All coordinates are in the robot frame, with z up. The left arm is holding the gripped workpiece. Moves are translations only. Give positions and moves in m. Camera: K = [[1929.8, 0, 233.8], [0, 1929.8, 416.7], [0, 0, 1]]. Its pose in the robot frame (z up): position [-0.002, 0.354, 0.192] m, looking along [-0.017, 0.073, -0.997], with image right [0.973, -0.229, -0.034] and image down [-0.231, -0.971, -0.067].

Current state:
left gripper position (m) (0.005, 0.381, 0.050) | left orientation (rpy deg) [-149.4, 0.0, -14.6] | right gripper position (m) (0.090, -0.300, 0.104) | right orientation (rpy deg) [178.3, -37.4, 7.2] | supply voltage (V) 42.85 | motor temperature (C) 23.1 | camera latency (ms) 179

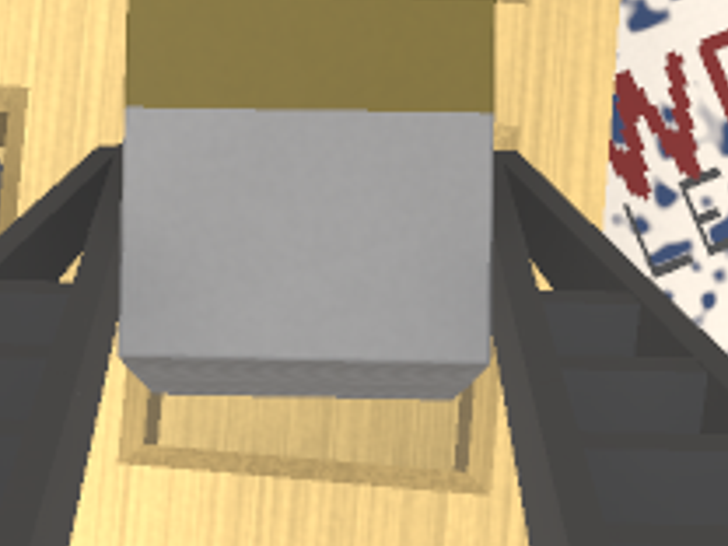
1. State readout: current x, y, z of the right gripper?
(0.090, -0.300, 0.104)

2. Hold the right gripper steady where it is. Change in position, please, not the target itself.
(0.000, 0.000, 0.000)

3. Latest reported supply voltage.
42.85 V

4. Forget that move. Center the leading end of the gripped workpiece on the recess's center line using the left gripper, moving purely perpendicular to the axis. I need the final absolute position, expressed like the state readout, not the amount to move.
(0.006, 0.379, 0.050)
